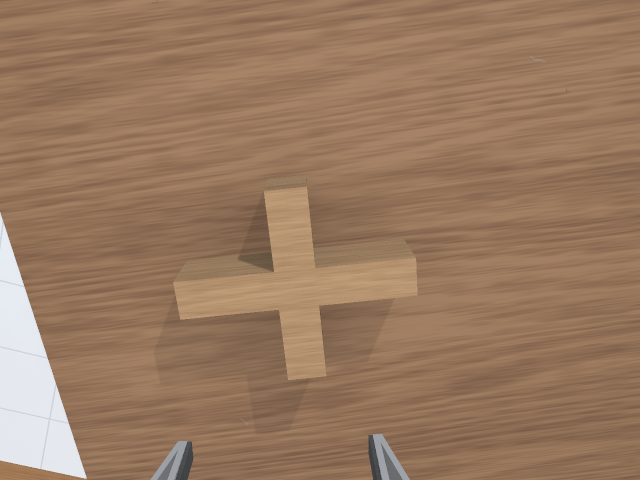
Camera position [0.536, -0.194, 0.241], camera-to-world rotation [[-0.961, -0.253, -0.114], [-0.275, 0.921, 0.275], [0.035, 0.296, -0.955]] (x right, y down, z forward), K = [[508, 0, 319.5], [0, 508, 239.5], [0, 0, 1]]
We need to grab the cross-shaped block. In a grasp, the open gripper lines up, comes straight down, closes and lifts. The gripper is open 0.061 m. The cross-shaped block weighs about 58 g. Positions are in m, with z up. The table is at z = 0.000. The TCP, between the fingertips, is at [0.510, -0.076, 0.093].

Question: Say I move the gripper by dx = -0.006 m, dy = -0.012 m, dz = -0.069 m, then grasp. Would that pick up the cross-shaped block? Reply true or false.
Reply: true

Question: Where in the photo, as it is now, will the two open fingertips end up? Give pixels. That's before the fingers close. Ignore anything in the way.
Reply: [240, 330] and [369, 327]

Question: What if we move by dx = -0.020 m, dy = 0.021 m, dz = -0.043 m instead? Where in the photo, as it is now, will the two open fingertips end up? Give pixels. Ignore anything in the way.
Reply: [247, 429] and [384, 424]

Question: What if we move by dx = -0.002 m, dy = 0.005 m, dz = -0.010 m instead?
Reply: [201, 444] and [366, 438]
